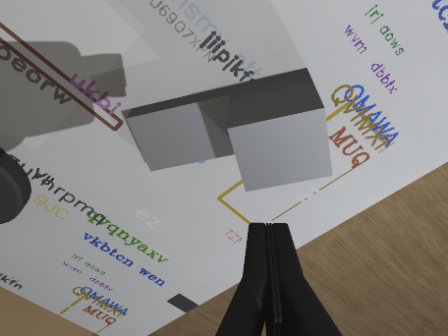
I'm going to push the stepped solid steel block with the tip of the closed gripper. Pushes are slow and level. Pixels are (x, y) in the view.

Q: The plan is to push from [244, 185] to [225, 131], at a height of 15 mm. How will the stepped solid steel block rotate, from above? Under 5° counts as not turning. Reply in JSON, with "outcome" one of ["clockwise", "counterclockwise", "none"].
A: {"outcome": "clockwise"}
